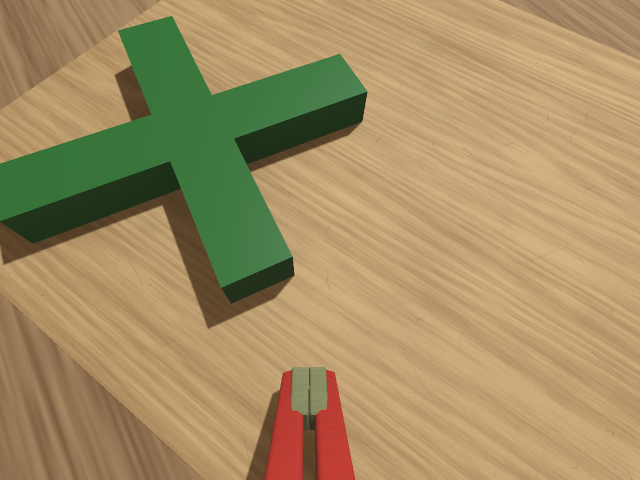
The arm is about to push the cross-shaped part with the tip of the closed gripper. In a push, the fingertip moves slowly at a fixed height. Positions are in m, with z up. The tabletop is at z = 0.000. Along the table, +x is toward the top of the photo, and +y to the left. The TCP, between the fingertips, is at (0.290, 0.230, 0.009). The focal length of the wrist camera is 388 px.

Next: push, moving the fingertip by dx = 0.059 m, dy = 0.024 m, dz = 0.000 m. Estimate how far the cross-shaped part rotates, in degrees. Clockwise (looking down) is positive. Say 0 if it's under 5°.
0

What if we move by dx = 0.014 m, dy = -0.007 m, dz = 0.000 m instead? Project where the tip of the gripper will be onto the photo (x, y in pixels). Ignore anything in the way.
(327, 335)
